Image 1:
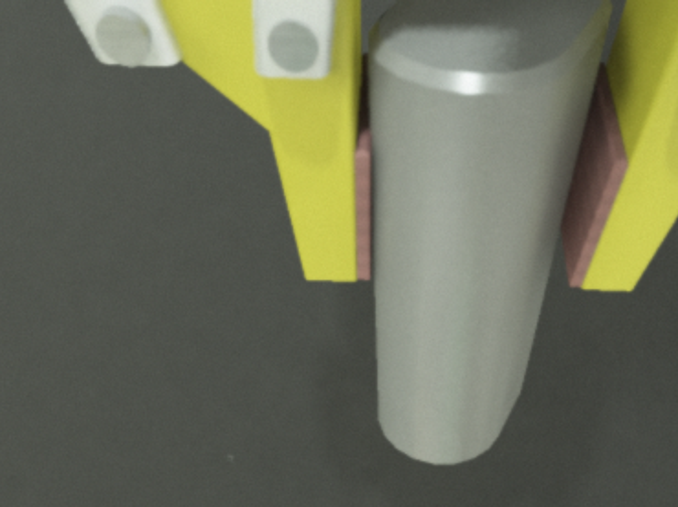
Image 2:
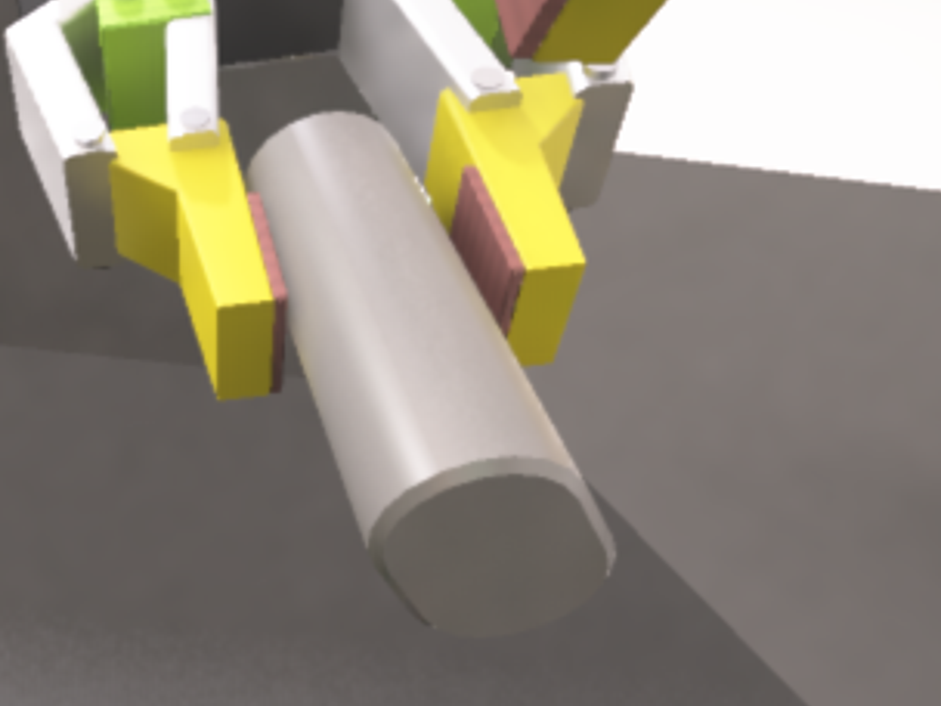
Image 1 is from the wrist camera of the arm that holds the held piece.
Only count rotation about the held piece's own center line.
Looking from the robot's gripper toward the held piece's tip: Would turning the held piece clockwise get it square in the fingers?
no
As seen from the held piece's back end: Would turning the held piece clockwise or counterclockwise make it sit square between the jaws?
counterclockwise
